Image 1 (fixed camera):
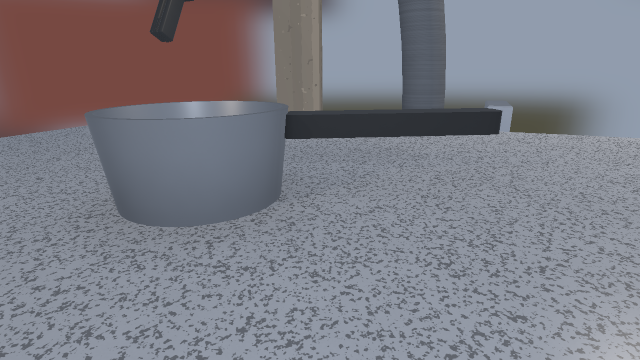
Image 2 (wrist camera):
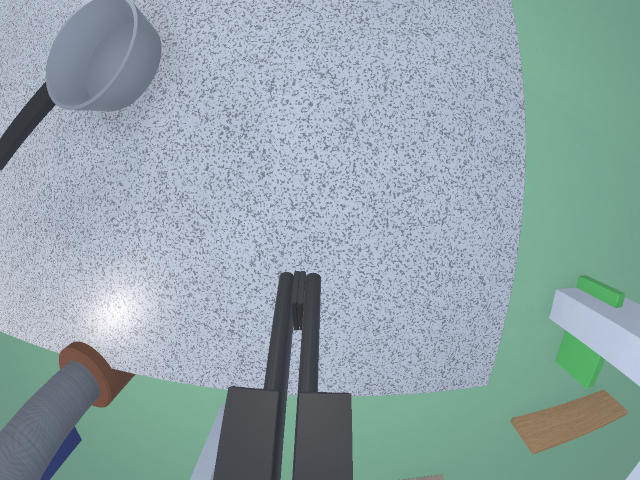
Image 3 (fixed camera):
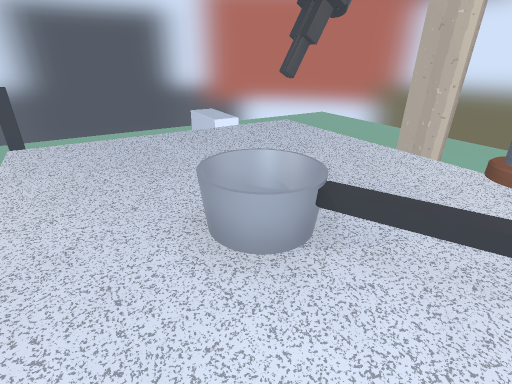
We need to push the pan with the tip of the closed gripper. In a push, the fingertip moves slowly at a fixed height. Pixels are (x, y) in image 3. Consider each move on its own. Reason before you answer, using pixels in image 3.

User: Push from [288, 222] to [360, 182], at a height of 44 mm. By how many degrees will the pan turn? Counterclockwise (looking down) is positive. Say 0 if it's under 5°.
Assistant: Center of mass: [272, 203]
Looking along the push, its line passes 53 mm right of the center of mass.
Pushing on the right turns it counterclockwise.
Answer: 40

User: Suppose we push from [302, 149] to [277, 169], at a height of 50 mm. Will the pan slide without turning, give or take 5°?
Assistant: Center of mass: [272, 203]
Looking along the push, its line passes 2 mm right of the center of mass.
That leaves almost no lever to turn it.
Answer: Yes.
